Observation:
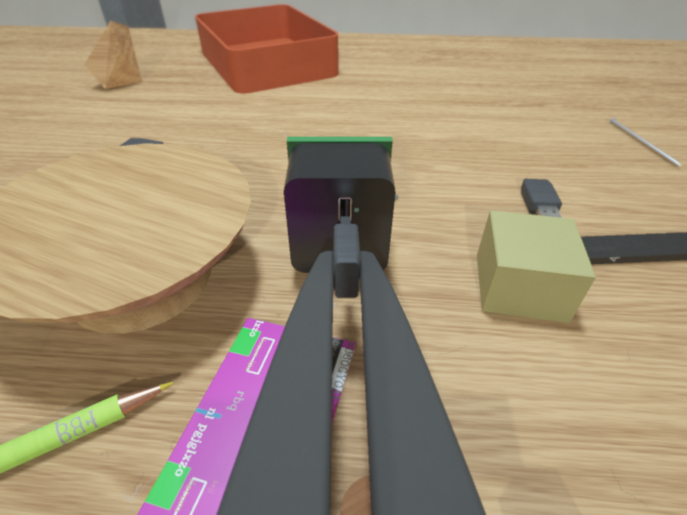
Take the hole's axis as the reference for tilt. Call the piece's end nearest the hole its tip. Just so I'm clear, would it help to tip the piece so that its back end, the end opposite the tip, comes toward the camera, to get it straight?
No
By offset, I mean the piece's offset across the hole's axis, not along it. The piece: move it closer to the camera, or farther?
Closer
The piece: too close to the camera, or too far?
Too far
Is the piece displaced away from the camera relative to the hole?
Yes
